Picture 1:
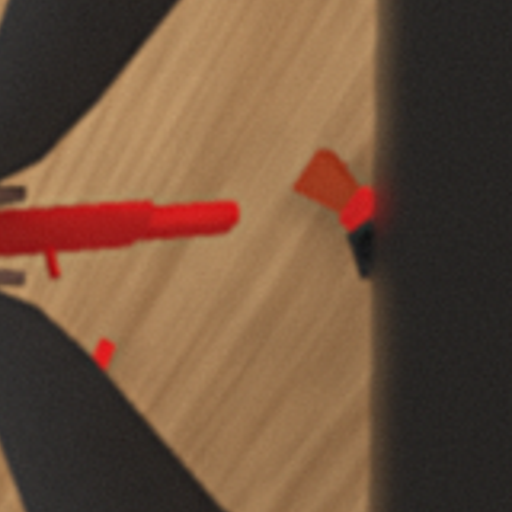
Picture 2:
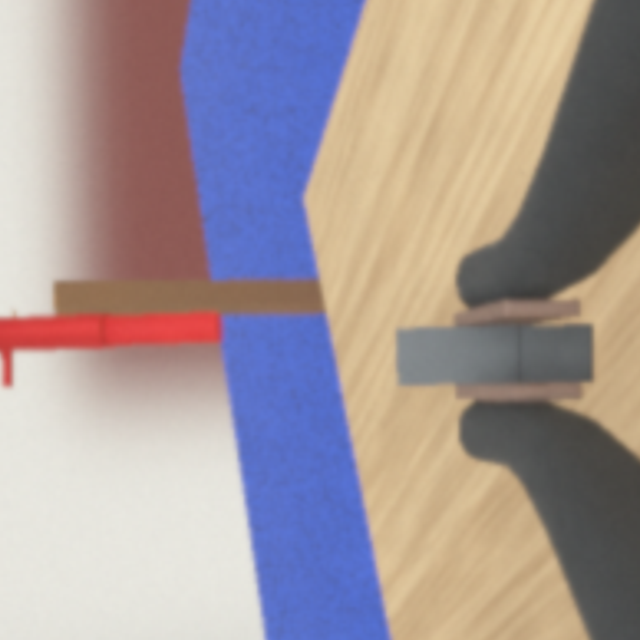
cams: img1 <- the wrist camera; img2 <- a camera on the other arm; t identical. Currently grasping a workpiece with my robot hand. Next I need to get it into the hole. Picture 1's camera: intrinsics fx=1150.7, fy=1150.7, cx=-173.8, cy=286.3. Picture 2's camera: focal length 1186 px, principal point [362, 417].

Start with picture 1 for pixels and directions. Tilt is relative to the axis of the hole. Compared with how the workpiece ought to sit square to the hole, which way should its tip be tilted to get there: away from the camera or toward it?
Toward it
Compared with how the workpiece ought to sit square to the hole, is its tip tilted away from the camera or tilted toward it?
Away from the camera
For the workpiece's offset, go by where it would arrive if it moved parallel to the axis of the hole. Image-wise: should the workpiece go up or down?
Down
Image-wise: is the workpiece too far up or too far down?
Too far up
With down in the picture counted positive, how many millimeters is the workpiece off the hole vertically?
-5.3 mm
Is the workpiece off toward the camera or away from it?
toward
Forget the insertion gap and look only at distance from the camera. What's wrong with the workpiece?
Too close to the camera.
